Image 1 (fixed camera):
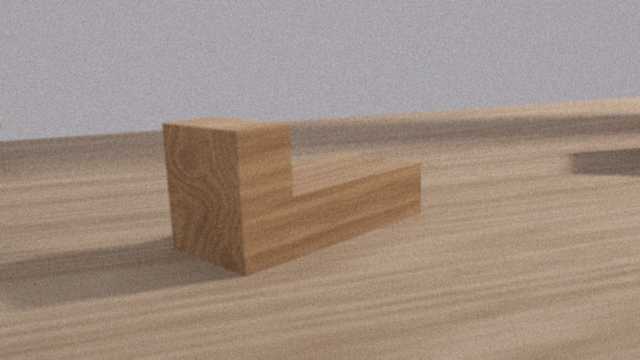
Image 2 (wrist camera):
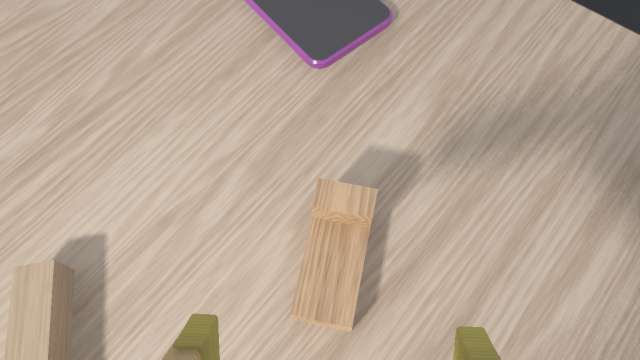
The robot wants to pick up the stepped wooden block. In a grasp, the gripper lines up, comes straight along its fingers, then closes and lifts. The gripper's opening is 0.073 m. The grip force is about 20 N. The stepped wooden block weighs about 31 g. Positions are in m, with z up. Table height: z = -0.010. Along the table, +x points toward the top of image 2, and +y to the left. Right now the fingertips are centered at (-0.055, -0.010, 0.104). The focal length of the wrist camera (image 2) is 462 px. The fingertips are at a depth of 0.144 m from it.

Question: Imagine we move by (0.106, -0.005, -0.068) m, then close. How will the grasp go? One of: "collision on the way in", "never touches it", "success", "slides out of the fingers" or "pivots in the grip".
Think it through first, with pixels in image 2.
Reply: Open fingertips: (274, 148) and (409, 153)
Their height above the table: 0.046 m
Way in: clear.
Between the pads: nothing. They close 0.008 m to the side of it.
Answer: never touches it

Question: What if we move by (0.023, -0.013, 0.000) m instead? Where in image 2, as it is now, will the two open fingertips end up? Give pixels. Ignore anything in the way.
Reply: (263, 268) and (483, 277)

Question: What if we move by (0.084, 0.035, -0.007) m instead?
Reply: (156, 125) and (334, 130)

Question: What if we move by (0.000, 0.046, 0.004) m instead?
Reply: (69, 337) and (304, 349)

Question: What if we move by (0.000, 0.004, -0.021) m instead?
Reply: (221, 346) and (427, 357)

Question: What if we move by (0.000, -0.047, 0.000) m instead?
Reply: (368, 340) and (607, 351)
